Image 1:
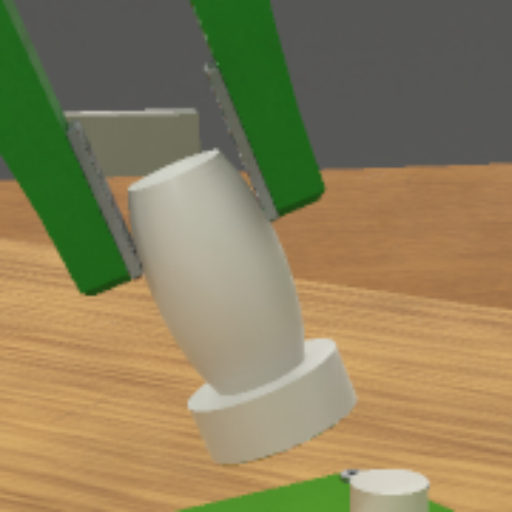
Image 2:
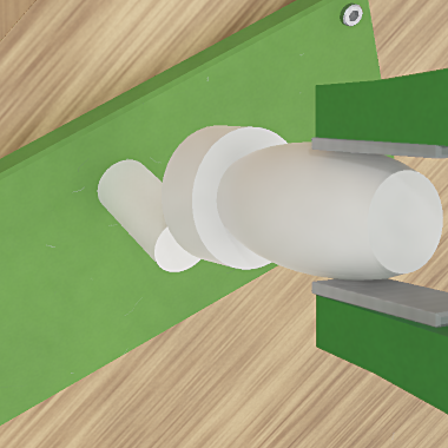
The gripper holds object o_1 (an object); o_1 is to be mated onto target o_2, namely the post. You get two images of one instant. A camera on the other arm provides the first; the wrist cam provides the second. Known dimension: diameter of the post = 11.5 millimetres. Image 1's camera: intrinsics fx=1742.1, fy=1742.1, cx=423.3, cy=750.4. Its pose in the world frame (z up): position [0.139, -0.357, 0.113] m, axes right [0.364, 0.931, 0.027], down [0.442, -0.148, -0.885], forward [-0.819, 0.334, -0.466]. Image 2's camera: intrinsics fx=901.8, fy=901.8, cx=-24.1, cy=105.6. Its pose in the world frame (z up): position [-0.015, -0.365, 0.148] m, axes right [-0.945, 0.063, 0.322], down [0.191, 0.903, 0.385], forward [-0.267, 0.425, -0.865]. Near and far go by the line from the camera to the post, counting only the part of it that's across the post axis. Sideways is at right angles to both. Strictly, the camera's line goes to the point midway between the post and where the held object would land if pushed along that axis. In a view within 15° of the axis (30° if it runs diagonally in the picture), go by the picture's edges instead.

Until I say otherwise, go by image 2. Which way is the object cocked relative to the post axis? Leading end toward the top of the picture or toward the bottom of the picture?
down
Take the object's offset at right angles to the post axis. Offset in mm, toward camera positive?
11.8 mm
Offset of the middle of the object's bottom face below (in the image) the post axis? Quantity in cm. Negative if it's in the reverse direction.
-1.05
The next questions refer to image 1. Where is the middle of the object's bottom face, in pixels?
(284, 428)
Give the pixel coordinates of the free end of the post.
(389, 481)
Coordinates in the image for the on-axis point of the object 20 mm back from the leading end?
(226, 294)
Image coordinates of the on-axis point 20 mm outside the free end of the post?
(391, 344)
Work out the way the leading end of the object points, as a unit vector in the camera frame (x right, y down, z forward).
[0.35, 0.82, 0.45]
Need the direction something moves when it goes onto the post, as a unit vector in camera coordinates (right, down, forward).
[-0.03, 0.88, 0.47]
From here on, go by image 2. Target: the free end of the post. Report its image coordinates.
(182, 244)
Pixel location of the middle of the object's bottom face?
(216, 192)
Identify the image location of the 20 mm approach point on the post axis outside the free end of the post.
(247, 309)
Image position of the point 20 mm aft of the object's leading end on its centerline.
(305, 206)
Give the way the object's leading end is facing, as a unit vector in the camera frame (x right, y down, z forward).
[-0.39, -0.01, 0.92]
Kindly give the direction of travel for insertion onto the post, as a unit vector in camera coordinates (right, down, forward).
[-0.32, -0.38, 0.87]
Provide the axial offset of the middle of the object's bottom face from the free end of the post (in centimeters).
0.92 cm
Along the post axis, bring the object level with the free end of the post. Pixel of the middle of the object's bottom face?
(187, 167)
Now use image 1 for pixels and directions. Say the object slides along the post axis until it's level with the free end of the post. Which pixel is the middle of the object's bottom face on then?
(285, 491)
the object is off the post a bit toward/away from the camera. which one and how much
toward, 4.9 mm
